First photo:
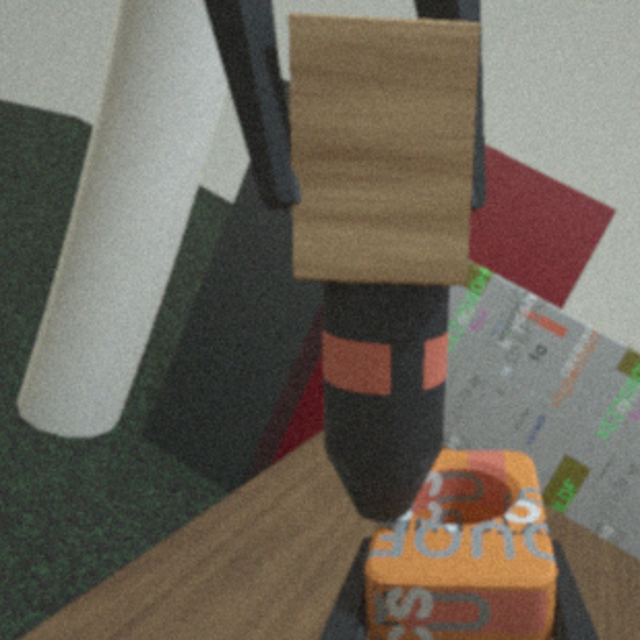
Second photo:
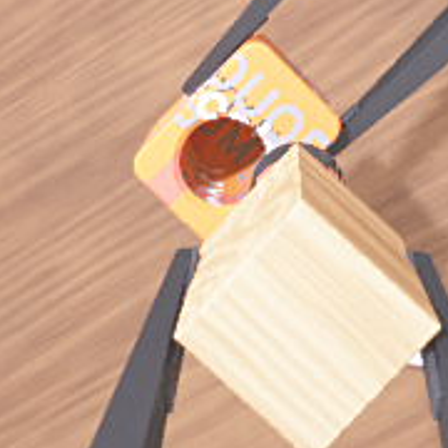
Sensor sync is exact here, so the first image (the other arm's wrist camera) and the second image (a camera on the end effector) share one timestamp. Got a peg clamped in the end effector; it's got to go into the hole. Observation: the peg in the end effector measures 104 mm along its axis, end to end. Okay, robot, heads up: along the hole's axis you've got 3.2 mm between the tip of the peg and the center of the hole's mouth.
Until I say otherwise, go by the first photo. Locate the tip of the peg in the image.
(383,507)

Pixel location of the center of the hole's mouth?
(458,488)

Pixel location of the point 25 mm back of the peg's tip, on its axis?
(384,410)

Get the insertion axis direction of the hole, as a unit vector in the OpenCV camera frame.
[-0.01, 0.96, 0.29]

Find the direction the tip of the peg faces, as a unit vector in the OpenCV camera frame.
[-0.05, 0.97, 0.25]

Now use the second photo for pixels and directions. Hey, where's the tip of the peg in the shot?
(296,174)

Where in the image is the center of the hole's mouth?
(224,163)

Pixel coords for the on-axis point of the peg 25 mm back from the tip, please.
(298,197)

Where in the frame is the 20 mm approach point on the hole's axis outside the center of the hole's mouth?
(221,180)

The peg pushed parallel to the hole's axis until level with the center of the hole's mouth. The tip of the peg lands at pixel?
(296,171)

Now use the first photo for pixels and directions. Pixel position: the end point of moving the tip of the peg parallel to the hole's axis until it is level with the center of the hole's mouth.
(383,518)

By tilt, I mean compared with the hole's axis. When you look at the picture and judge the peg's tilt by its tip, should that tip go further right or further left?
The tip should go further right.

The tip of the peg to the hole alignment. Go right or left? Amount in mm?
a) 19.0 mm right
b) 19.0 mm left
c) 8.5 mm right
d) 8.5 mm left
a

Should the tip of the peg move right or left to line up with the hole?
right

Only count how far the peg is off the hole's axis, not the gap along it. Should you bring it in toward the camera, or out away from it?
Out away from it

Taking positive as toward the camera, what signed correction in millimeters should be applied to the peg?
-12.8 mm

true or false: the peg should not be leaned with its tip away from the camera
false

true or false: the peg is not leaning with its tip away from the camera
true

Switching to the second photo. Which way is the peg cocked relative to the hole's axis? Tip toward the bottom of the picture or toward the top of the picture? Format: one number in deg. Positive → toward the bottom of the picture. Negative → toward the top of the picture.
0
